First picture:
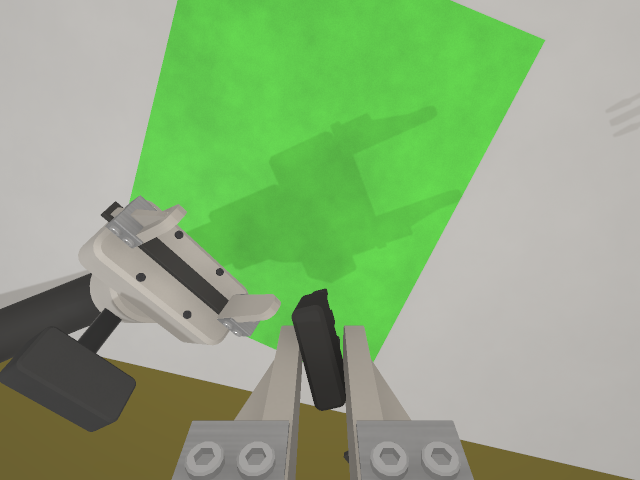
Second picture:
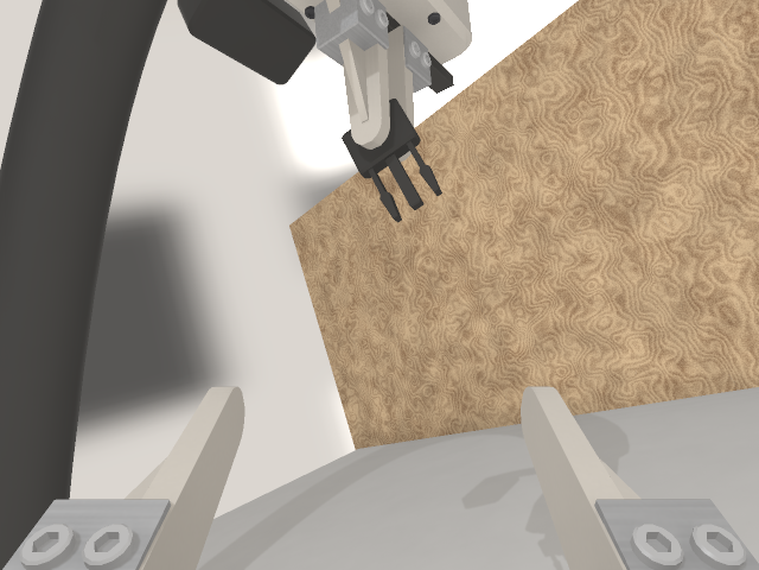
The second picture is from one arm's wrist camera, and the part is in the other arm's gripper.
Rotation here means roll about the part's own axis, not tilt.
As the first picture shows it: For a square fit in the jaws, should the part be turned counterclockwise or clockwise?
Clockwise

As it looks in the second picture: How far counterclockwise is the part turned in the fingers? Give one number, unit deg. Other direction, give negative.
-14

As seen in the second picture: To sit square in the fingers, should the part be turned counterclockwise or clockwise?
Counterclockwise
